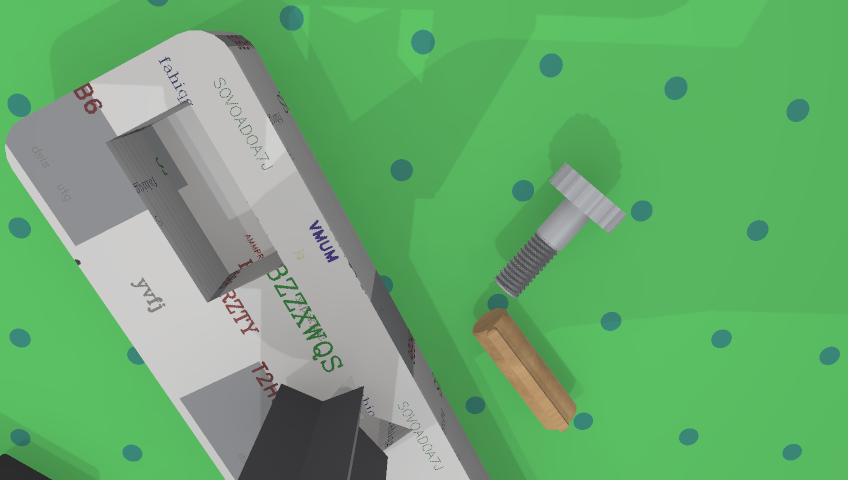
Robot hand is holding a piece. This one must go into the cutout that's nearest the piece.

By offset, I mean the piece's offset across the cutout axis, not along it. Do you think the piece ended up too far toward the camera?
Yes

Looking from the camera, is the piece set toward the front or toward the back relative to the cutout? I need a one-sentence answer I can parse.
It is set toward the front.

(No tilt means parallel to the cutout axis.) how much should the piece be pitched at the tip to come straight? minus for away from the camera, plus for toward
+3°

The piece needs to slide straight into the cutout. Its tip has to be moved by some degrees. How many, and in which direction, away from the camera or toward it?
3 degrees, toward the camera.

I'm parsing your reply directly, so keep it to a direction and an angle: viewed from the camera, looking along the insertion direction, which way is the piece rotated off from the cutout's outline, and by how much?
clockwise 28°

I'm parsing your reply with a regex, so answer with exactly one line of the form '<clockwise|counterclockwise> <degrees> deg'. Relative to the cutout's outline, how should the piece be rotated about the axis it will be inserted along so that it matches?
counterclockwise 28 deg

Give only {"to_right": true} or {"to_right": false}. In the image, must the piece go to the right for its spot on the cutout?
{"to_right": true}

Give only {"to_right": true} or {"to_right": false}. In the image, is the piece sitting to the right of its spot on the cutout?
{"to_right": false}
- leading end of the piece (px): (322, 435)
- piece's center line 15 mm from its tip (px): (313, 471)
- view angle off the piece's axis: 31°
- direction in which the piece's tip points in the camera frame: [-0.01, -0.24, 0.97]
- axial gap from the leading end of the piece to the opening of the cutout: 2.6 mm
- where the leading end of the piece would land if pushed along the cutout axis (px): (324, 429)
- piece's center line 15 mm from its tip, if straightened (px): (313, 474)
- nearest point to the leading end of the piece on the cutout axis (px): (339, 445)
